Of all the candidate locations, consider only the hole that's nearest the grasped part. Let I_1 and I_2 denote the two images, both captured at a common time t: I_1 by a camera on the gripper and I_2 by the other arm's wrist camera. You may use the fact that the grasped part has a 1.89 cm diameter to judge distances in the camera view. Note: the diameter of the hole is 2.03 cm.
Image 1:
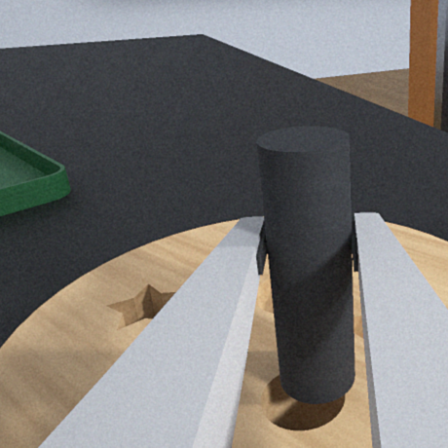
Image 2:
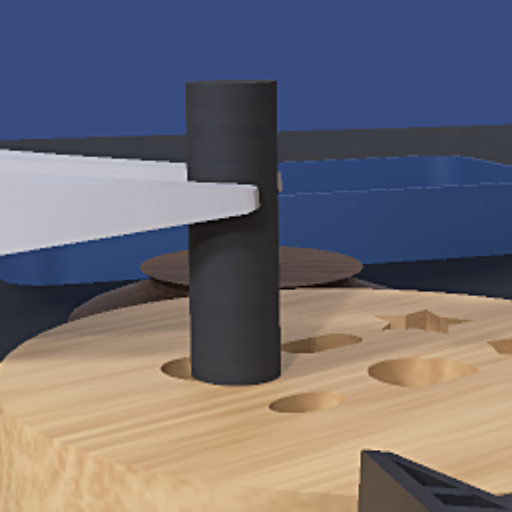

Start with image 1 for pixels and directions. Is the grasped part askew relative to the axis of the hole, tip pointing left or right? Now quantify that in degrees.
0°
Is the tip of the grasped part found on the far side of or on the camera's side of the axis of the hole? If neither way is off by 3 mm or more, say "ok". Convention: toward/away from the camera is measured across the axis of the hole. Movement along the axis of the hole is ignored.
far side
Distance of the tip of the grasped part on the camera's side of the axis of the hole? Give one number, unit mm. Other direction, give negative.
-6.6
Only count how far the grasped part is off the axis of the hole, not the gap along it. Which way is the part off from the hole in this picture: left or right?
right
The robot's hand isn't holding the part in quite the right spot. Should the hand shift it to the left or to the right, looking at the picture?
It should shift it to the left.
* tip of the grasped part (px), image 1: x=317, y=375
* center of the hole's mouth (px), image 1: x=303, y=396
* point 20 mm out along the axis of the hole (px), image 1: x=297, y=328
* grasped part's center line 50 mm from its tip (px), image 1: x=306, y=191
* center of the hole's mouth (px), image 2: x=207, y=367
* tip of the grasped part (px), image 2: x=235, y=373
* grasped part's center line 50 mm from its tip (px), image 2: x=231, y=137
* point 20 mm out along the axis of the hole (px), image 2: x=205, y=276
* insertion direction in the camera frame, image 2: [0.02, 1.00, 0.06]
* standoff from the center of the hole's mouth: 0.1 mm
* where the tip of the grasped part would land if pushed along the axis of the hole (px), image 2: x=235, y=374
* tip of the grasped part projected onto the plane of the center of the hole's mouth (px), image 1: x=317, y=376
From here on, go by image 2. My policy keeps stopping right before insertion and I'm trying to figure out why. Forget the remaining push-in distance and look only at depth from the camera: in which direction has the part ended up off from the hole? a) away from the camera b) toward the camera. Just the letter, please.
b
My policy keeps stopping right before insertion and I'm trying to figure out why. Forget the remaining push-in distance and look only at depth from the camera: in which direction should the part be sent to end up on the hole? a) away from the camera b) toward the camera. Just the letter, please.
a
